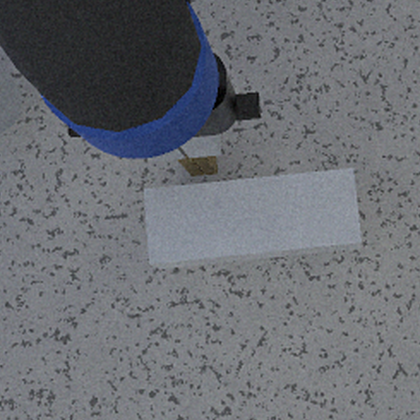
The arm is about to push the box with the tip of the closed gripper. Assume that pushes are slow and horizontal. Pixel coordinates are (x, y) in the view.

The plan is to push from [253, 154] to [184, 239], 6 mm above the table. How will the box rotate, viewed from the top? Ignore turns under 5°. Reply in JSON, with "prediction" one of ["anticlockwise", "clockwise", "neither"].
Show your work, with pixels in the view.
In the view, it goes mostly down.
The center of mass is at [254, 219].
The push's line passes left of the center of mass.
Pushing down, left of the center of mass, turns it counterclockwise.
Answer: {"prediction": "anticlockwise"}
